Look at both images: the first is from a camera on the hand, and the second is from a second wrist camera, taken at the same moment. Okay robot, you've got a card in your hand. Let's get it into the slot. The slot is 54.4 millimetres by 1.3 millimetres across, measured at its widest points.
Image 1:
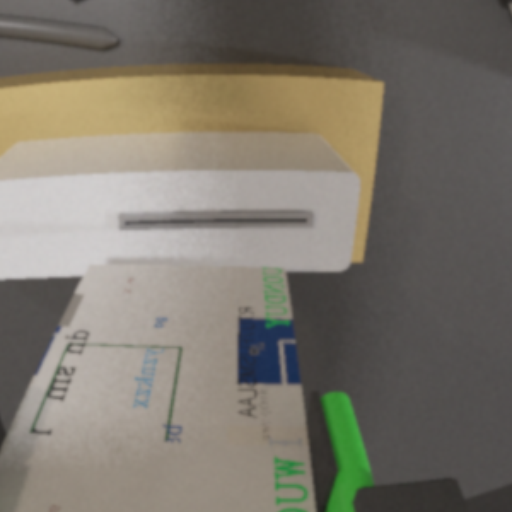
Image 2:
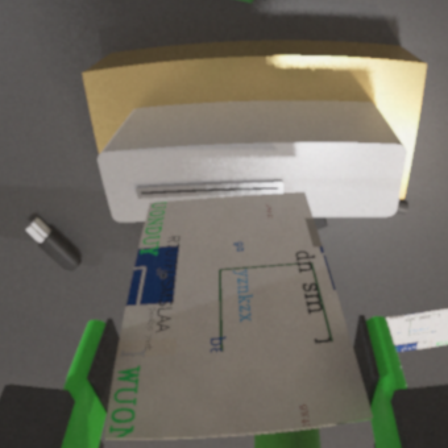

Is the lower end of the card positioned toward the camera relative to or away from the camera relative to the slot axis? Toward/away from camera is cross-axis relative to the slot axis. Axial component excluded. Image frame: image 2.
Toward

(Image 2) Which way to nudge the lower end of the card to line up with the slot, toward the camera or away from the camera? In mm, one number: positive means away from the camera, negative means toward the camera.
+8.5

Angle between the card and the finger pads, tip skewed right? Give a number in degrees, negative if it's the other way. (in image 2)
-5

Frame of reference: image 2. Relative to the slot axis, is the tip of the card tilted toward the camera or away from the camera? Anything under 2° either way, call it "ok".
ok

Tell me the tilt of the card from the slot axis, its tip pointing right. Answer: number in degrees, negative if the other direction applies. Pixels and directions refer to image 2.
-5
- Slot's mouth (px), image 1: (216, 220)
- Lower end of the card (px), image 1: (185, 266)
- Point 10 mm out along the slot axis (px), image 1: (218, 234)
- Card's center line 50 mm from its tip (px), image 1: (163, 386)
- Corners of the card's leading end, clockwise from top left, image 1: (94, 263), (279, 267), (279, 270), (95, 266)
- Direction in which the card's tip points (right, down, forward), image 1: [0.05, -0.56, 0.83]
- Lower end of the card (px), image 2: (227, 197)
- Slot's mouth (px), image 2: (208, 190)
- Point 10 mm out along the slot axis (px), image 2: (205, 204)
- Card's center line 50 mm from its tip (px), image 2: (230, 302)
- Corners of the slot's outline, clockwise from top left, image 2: (143, 191), (275, 186), (275, 189), (143, 194)
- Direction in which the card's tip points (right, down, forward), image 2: [-0.12, -0.65, 0.75]
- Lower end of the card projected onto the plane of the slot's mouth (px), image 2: (230, 174)
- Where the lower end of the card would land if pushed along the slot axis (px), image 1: (186, 241)
